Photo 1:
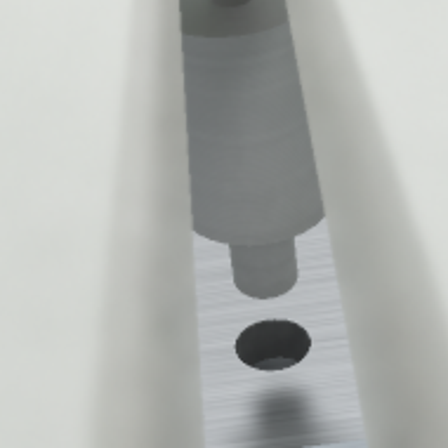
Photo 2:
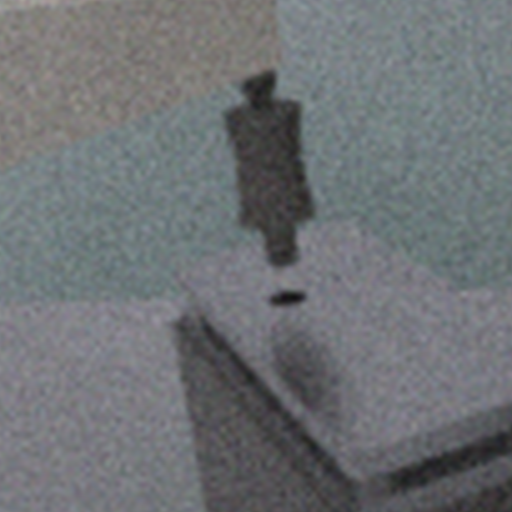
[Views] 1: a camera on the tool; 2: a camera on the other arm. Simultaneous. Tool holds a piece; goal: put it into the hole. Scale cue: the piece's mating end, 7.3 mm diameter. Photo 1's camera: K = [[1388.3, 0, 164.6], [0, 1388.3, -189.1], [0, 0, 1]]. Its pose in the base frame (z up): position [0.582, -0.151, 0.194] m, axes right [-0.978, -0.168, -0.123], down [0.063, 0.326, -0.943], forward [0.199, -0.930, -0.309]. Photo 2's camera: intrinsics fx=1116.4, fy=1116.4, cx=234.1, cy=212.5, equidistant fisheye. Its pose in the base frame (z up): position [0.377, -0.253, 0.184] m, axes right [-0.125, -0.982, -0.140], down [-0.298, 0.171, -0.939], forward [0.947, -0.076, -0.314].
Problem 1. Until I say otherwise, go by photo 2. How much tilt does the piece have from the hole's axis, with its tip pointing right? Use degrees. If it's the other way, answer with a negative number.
+0.1
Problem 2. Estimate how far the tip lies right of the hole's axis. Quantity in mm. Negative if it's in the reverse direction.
0.0
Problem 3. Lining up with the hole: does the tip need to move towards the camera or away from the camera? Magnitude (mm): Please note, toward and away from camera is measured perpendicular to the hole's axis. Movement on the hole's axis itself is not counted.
0.1 mm away
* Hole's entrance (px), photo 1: (272, 344)
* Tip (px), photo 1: (266, 278)
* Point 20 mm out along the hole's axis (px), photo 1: (254, 193)
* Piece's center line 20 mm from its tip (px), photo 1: (247, 122)
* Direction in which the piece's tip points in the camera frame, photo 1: [0.12, 0.94, 0.31]
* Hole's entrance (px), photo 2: (287, 298)
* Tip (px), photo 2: (283, 262)
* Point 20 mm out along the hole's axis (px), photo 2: (276, 214)
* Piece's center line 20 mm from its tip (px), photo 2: (271, 175)
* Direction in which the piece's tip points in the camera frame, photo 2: [0.14, 0.94, 0.31]
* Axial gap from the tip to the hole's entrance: 8.8 mm
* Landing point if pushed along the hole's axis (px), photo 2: (287, 298)
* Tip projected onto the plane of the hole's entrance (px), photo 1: (273, 344)
